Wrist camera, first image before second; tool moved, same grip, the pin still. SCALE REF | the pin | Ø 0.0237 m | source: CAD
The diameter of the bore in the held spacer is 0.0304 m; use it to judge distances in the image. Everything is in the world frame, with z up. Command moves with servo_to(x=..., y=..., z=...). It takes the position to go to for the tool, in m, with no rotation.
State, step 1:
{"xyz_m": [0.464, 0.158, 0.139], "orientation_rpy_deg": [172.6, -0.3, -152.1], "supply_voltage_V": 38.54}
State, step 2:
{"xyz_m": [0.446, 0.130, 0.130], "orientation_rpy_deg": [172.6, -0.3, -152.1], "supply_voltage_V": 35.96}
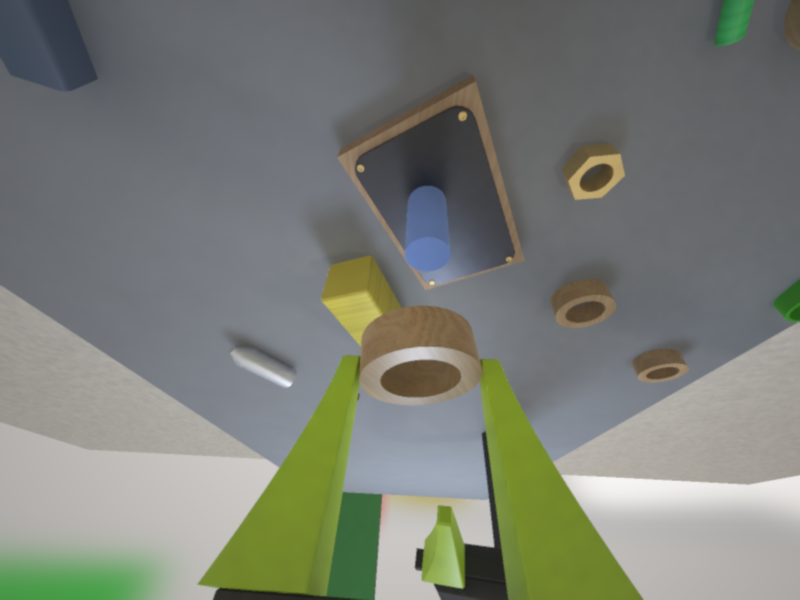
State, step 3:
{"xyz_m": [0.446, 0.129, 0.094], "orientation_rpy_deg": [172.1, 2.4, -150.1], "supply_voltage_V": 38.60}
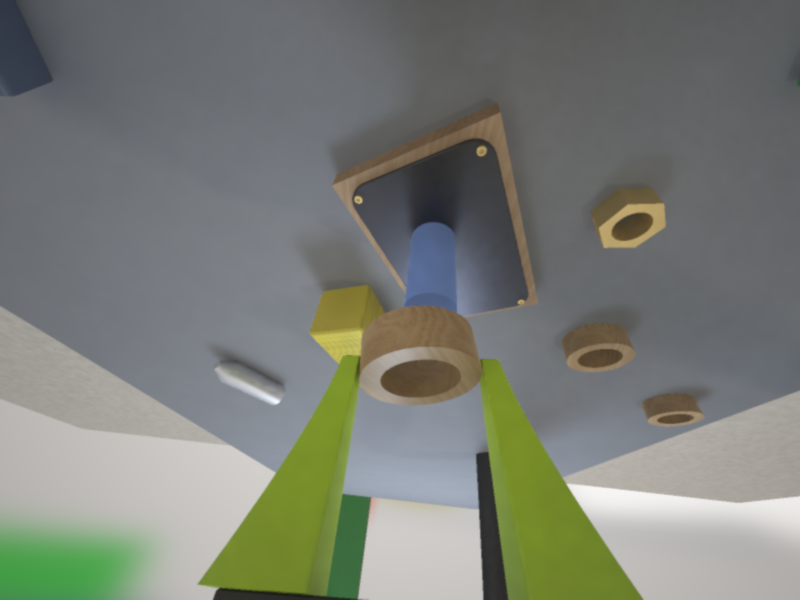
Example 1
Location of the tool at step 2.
[0.446, 0.130, 0.130]

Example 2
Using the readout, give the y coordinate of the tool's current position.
0.129
